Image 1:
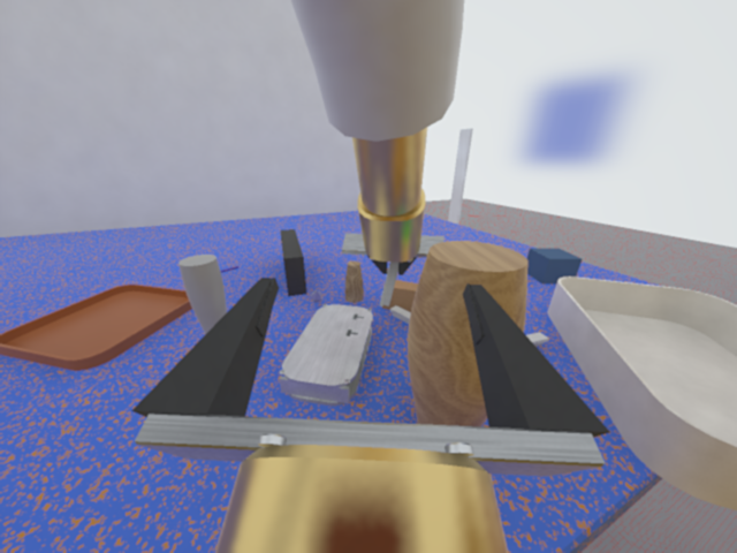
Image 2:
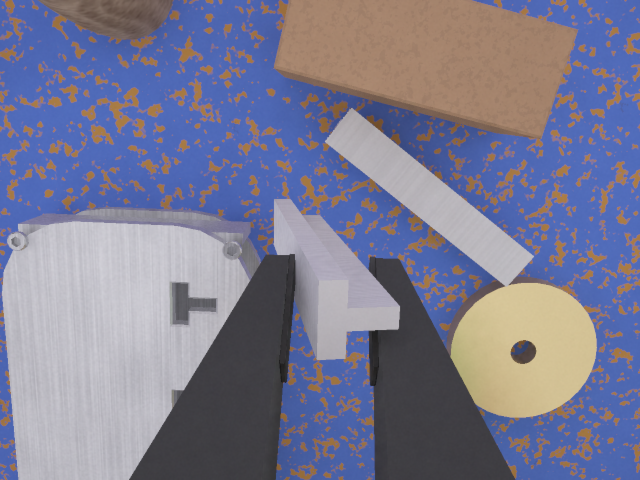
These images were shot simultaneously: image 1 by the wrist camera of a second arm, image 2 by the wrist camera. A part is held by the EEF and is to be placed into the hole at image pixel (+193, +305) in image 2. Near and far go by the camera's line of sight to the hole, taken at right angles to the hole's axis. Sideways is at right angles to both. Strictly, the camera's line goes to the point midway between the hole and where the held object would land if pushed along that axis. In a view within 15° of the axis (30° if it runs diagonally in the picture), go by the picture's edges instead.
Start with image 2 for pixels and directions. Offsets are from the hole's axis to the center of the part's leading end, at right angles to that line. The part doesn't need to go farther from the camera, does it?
Yes, it does.

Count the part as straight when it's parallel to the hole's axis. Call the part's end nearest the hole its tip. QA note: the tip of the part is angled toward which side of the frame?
Left

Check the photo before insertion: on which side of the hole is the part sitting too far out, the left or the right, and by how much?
The right, 12 mm
